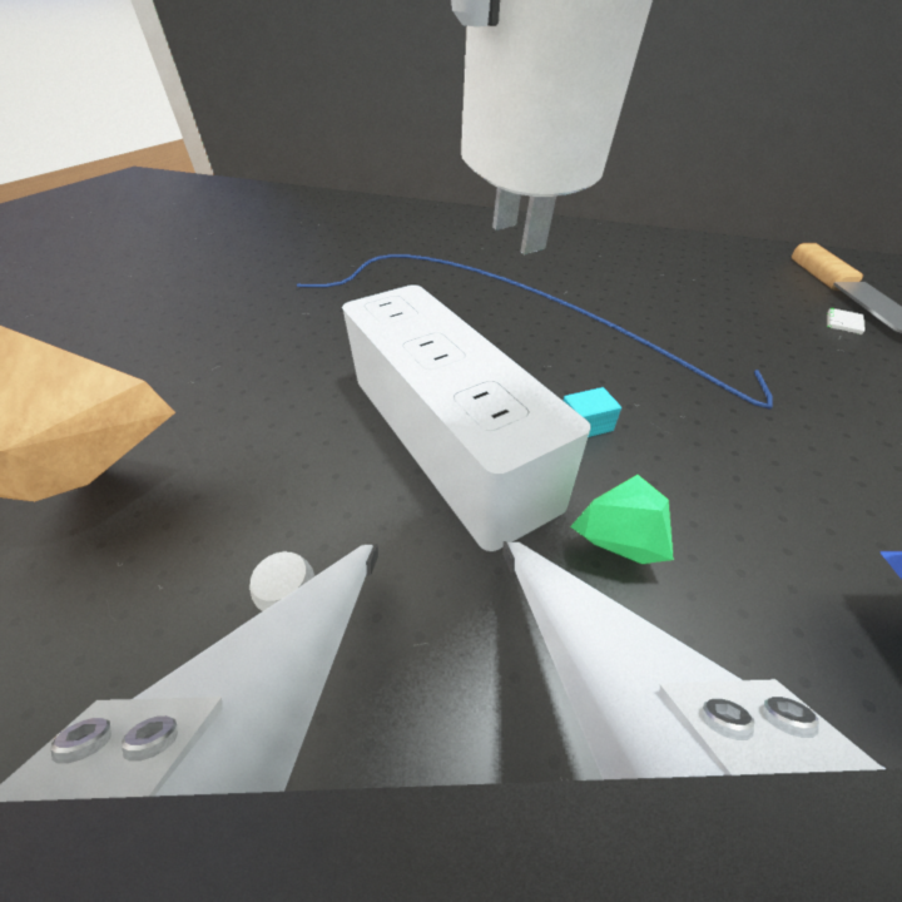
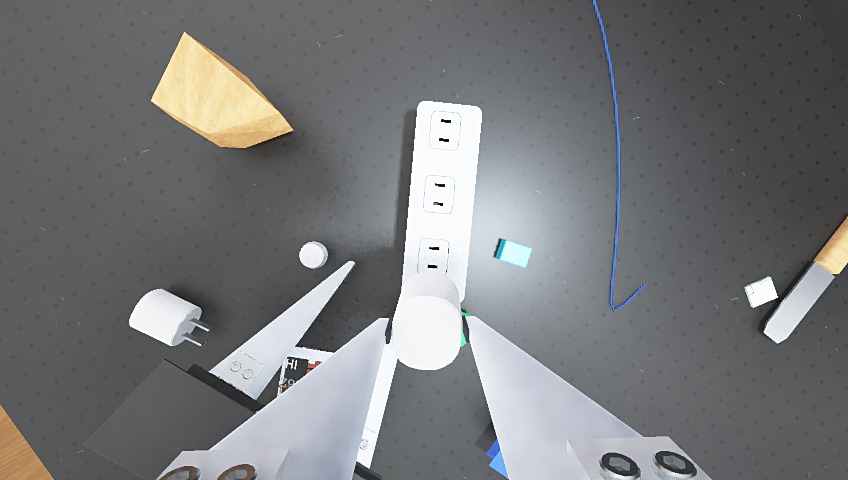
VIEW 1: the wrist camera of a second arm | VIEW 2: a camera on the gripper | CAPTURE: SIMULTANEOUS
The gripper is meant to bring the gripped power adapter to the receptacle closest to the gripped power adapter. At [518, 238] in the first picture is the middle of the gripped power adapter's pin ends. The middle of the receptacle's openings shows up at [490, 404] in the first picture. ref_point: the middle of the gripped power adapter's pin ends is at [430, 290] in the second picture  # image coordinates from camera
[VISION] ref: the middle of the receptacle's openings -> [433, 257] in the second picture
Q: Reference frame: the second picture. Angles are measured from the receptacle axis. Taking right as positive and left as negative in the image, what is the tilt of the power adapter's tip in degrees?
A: 3.0°
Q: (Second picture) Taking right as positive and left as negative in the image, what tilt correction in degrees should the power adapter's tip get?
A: -3.0°
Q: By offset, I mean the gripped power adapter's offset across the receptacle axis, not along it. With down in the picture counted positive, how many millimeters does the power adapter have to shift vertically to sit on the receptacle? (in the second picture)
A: -11 mm
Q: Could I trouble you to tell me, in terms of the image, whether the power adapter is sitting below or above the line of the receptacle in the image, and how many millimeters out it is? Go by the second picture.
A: Below, 11 mm
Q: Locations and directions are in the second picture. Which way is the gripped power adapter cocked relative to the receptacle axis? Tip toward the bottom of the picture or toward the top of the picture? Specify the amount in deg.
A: Up, 8.6°
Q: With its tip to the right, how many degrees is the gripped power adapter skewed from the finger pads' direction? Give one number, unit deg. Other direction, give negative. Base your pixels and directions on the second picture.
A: 2.4
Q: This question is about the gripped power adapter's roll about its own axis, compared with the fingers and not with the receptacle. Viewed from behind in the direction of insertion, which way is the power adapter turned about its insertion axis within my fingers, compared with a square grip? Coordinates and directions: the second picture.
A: Clockwise
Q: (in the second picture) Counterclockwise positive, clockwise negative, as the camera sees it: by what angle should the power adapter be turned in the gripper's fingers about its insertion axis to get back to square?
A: 7.7°
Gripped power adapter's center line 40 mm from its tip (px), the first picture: [553, 17]
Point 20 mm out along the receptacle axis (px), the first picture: [493, 358]
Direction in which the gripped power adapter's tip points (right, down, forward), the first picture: [-0.03, 0.58, 0.81]
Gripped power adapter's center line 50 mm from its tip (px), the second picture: [426, 334]
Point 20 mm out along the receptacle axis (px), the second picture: [434, 260]
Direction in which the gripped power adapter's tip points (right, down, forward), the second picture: [0.01, -0.20, 0.98]
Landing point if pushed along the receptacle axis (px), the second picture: [427, 272]
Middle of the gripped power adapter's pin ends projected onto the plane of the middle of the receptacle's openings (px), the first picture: [501, 423]
